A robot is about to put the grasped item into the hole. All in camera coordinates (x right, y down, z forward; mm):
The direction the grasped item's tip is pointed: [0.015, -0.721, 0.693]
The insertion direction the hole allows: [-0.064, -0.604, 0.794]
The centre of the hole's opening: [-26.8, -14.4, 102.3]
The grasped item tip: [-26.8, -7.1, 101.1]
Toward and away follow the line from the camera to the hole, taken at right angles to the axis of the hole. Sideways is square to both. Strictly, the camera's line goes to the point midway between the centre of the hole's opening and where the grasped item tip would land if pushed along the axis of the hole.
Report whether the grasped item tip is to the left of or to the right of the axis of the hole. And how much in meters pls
Right, 0.0016 m
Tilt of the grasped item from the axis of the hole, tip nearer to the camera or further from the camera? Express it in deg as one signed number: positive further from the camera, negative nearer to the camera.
-10
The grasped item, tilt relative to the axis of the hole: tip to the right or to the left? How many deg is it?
Right, 1°
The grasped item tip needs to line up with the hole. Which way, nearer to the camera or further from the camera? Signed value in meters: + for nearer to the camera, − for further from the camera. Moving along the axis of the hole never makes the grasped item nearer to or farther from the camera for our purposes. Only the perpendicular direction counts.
0.0049
